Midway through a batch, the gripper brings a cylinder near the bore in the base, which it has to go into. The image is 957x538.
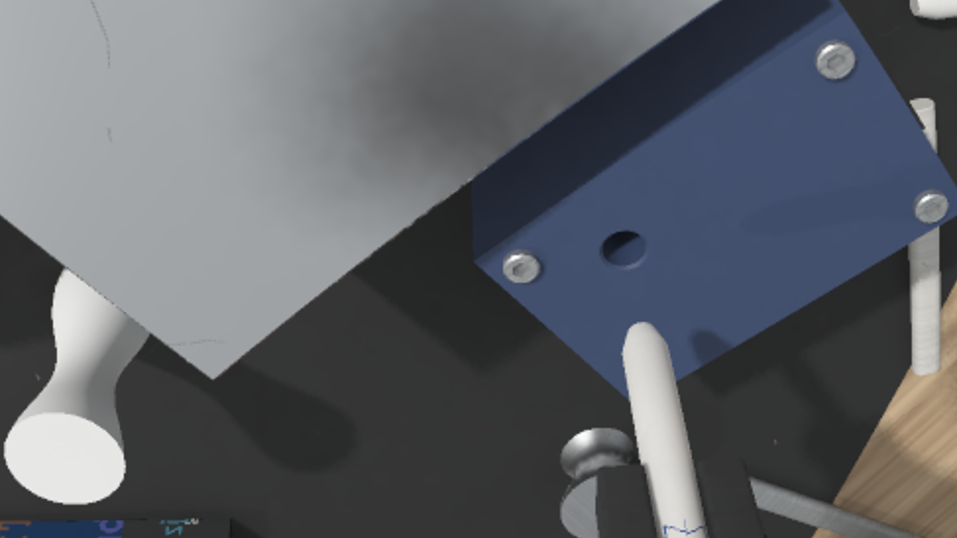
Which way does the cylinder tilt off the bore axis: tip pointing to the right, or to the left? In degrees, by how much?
0 degrees
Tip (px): (641, 333)
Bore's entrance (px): (624, 250)
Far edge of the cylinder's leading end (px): (643, 343)
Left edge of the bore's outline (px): (602, 254)
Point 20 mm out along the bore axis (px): (640, 331)
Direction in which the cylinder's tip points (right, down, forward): [-0.07, -0.72, 0.69]
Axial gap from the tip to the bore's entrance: 20.5 mm
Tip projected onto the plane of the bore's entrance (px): (625, 249)
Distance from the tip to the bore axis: 0.2 mm
